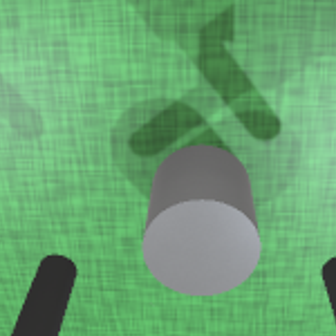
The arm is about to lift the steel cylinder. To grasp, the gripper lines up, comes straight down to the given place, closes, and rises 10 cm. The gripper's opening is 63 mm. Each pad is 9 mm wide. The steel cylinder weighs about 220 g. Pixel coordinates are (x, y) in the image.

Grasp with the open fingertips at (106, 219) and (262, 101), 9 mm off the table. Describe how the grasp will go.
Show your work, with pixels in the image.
Way in: clear.
The fingers overlap it by 26 mm from their tips.
They meet a corner or a slope.
That's too steep for friction to hold.
Answer: It slips out as the fingers close.
